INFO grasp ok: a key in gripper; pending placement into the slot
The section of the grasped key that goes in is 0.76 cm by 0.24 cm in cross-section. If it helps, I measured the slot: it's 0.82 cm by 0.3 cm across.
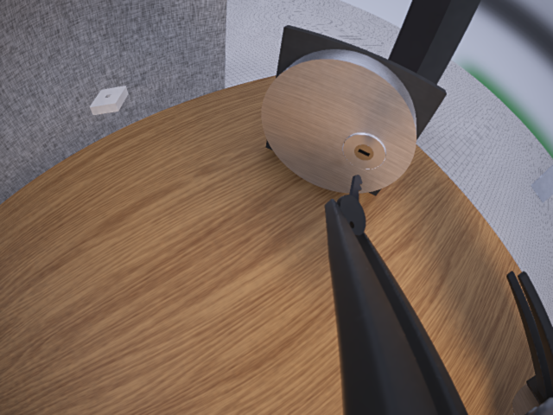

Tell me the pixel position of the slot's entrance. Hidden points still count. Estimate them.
(363, 152)

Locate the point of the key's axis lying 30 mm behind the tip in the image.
(351, 213)

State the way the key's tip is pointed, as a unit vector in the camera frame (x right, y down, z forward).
[0.33, -0.77, 0.55]

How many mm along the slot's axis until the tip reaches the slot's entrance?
19 mm

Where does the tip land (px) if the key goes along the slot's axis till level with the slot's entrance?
(363, 157)

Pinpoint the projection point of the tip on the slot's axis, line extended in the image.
(358, 171)

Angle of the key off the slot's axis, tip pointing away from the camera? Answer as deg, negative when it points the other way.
+2

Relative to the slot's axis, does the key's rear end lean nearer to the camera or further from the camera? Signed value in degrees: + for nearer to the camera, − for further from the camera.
+2

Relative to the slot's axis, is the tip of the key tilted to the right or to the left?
Left

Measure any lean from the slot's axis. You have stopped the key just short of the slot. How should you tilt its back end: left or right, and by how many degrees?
Left, 5°

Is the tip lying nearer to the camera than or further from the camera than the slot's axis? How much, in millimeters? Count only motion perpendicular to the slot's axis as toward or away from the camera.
Further, 4 mm

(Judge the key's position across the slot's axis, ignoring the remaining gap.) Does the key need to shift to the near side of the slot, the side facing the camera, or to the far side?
near

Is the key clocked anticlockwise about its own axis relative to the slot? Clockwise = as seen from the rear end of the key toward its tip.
No

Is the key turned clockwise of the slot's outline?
Yes.

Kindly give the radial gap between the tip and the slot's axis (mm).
5 mm
